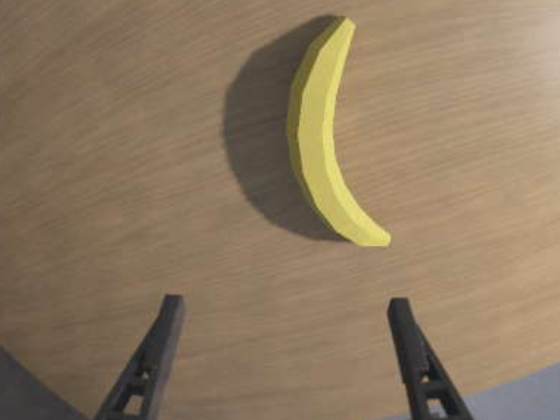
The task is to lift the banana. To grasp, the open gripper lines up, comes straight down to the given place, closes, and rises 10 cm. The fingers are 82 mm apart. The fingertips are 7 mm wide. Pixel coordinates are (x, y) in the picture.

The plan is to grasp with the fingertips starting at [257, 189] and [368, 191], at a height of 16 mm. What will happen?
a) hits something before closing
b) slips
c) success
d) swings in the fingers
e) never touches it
b
